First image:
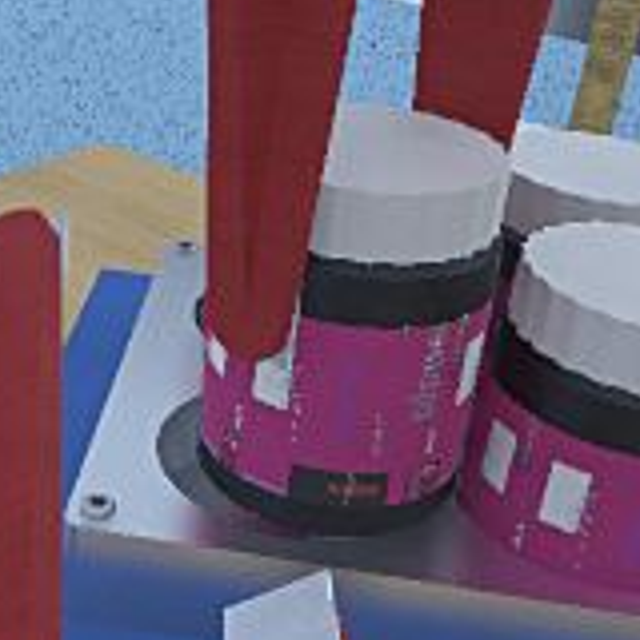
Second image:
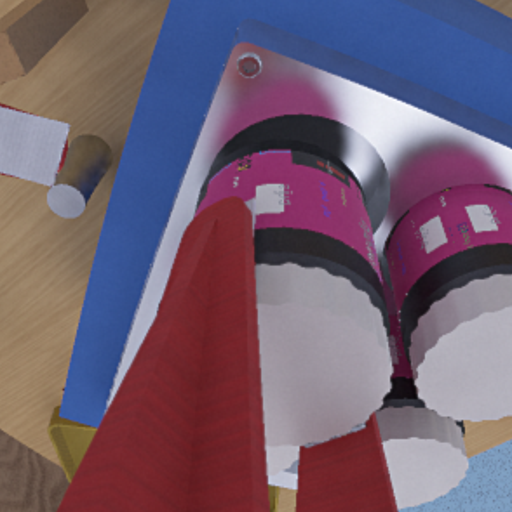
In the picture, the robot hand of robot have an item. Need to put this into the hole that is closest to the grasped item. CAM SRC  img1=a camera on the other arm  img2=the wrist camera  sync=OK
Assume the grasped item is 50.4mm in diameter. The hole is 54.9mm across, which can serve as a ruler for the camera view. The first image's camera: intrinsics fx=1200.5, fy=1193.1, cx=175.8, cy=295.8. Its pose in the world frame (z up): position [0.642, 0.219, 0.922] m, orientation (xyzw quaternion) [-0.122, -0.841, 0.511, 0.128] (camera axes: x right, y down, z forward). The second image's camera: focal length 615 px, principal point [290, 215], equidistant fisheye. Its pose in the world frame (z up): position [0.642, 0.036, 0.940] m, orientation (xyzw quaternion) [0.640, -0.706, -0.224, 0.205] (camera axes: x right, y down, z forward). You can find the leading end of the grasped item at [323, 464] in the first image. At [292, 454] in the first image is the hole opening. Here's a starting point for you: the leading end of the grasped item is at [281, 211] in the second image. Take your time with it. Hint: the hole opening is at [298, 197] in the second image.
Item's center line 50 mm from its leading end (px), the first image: [357, 232]
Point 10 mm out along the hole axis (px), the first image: [299, 412]
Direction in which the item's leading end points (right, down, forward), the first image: [-0.07, 0.89, 0.44]
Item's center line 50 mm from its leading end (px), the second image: [281, 329]
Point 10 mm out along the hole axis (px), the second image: [298, 217]
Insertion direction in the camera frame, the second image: [0.00, -0.58, 0.82]
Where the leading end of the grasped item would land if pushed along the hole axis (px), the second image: [281, 210]
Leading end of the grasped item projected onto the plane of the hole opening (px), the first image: [323, 467]

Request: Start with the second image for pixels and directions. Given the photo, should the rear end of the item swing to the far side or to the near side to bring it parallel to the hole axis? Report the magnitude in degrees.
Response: Far side, 1°

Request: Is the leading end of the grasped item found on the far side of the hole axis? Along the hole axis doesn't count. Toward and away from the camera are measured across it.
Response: Yes

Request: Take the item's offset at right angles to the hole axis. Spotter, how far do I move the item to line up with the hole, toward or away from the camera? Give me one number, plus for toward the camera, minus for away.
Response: +4.6 mm

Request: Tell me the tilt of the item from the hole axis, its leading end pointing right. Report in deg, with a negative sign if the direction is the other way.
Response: 0
